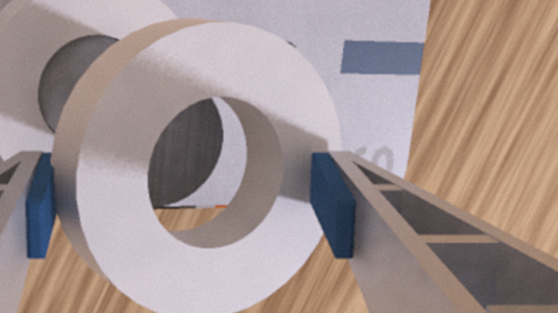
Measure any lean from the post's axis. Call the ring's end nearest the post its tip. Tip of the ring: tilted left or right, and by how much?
Left by 6.4°
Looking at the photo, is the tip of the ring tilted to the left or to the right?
To the left.
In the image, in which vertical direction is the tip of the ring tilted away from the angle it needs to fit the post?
Down
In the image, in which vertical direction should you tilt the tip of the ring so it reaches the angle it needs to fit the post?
Up
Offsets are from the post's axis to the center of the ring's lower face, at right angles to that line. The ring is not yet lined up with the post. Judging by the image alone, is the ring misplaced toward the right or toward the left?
Toward the right
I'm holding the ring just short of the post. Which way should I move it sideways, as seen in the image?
Left.
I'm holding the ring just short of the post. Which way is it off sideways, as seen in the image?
Right.
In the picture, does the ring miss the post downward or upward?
It misses downward in the picture.
